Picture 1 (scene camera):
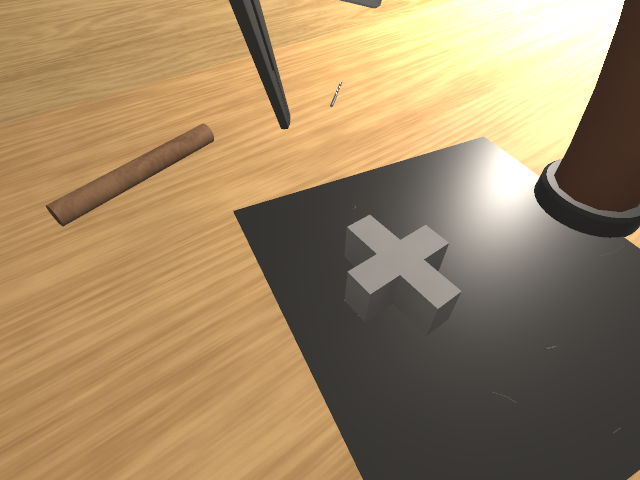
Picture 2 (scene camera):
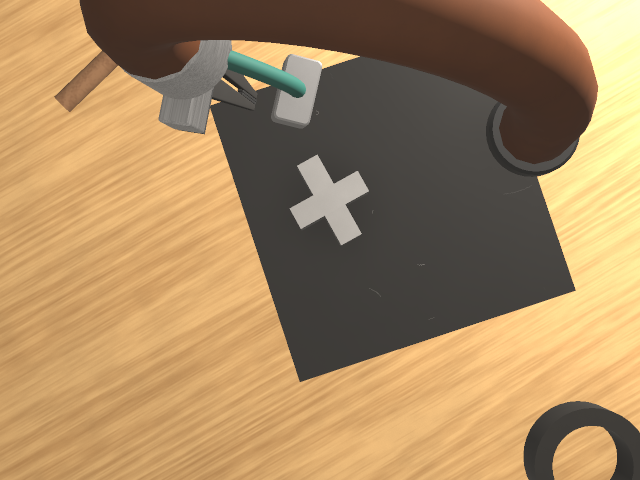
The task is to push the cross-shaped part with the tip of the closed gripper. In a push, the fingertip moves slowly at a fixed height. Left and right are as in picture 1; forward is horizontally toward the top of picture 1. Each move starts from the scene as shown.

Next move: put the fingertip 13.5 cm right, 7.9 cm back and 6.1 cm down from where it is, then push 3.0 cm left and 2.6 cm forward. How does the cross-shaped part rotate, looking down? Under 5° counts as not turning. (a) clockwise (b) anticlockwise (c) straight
b

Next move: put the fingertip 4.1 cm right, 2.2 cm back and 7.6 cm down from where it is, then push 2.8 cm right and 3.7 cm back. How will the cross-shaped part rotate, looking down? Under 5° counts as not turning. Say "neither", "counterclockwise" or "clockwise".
neither

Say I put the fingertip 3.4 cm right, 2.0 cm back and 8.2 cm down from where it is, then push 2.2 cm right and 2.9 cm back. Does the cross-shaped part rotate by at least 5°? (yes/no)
no

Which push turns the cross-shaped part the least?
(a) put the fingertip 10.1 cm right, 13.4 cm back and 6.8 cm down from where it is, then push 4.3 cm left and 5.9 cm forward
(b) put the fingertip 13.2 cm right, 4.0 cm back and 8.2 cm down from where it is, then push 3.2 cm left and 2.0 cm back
(b)

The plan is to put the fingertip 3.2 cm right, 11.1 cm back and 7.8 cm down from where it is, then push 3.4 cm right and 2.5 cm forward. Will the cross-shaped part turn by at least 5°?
No.

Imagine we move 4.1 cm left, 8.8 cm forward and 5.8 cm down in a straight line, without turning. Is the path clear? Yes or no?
Yes

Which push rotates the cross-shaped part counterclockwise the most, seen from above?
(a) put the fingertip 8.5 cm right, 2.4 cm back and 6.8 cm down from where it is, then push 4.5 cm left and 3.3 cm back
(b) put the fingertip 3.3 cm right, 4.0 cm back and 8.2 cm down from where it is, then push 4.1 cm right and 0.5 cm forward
(a)
